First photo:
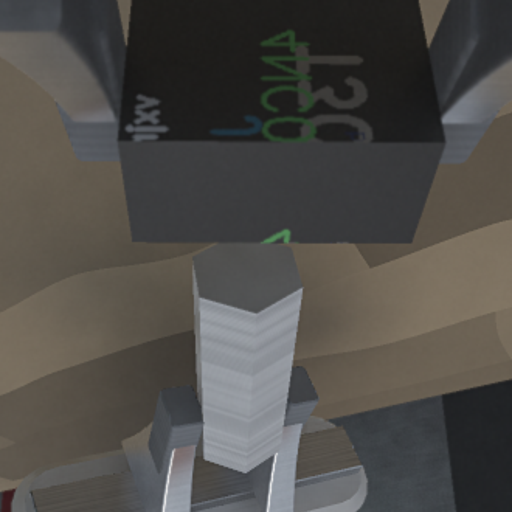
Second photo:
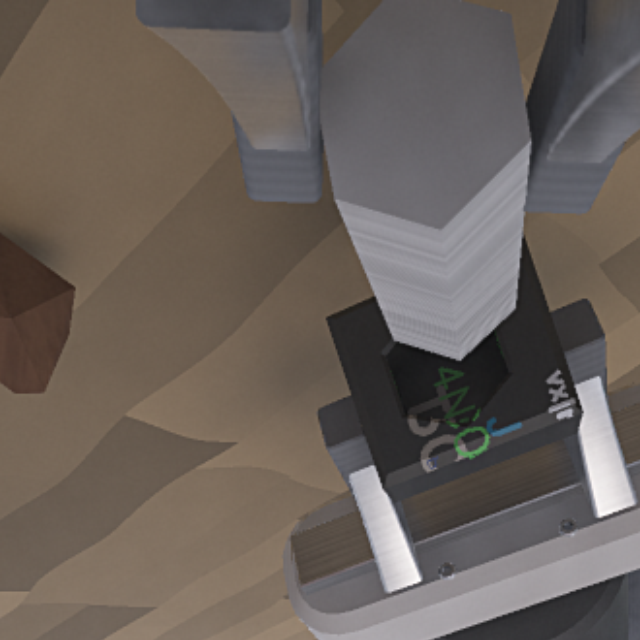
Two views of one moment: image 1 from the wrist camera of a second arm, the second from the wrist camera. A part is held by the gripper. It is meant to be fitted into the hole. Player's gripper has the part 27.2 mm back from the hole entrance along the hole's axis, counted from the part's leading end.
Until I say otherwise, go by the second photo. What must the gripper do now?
Tilt the part's back end 6 deg away from the camera, pivoting on its tip. Roll it 8 deg counterclockwise, as seen from its back end. Shift the part 3.3 mm left and 3.3 mm toward the camera. Then slide it straight in.
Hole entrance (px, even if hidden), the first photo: (273, 168)
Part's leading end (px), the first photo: (246, 271)
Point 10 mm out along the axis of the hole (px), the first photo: (269, 215)
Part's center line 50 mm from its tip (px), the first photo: (239, 417)
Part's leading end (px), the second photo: (447, 287)
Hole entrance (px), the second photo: (446, 362)
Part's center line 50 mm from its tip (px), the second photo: (426, 149)
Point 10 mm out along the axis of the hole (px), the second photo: (442, 345)
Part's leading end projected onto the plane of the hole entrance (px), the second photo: (457, 342)
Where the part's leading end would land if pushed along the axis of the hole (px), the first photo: (252, 156)
